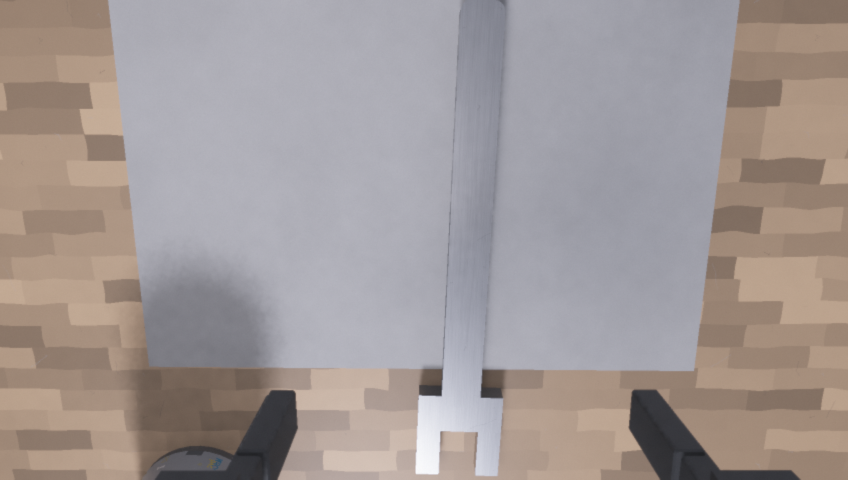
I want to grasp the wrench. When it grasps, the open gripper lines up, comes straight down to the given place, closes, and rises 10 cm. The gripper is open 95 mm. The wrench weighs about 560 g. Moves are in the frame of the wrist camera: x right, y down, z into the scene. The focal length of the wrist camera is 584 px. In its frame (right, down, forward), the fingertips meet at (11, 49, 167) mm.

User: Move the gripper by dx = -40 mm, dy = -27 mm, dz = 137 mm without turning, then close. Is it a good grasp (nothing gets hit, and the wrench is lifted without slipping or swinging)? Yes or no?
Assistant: No
